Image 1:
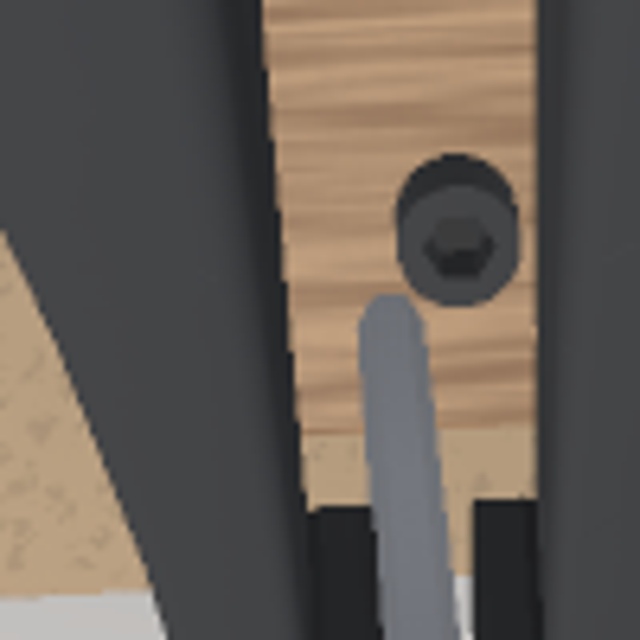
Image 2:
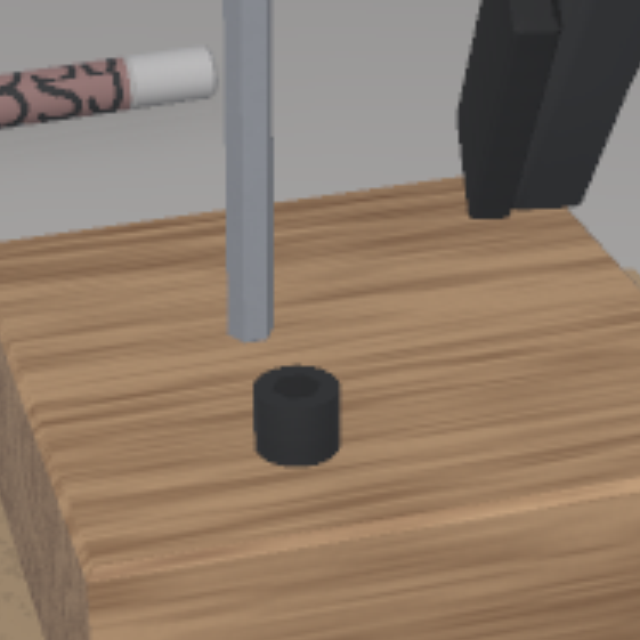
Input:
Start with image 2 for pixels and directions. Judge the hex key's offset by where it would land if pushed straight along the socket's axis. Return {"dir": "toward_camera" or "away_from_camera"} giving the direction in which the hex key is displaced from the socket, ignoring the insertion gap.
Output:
{"dir": "toward_camera"}
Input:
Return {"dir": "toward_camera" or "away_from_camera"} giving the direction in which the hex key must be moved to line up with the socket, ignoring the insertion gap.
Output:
{"dir": "away_from_camera"}
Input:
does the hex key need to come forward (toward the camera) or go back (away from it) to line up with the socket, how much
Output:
back, 2.5 mm
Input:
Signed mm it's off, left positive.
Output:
3.4 mm
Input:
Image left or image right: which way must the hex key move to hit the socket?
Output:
Image right
